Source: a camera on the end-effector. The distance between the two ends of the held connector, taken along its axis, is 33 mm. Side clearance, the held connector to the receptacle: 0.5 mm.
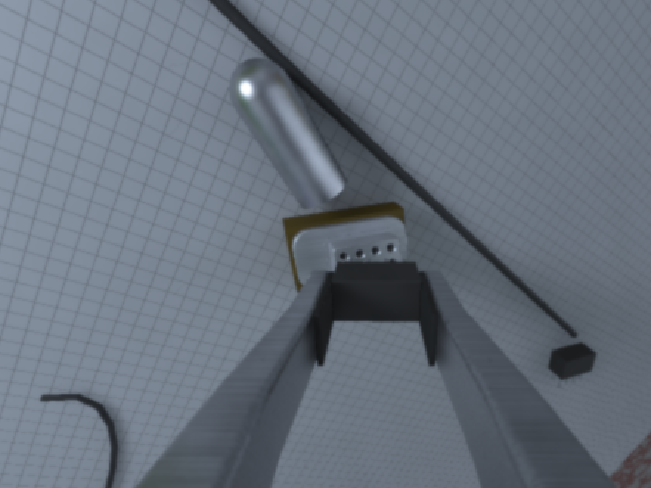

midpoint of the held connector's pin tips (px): [376, 269]
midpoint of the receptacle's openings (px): [368, 260]
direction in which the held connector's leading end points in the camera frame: [0.00, -0.36, 0.93]
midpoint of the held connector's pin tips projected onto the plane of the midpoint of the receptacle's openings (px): [369, 262]
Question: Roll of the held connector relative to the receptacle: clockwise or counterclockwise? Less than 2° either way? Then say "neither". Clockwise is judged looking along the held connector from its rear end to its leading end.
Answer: clockwise
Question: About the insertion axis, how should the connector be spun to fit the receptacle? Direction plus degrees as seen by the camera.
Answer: CCW 6°
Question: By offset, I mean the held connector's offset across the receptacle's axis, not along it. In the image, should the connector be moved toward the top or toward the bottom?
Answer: Top
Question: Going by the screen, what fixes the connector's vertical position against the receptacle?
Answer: Bring it higher
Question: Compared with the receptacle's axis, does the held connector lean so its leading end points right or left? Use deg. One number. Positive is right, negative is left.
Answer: 17
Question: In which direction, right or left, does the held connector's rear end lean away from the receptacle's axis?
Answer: left
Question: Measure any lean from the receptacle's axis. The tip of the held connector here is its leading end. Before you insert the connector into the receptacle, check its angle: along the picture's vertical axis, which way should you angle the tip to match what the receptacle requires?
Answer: Down
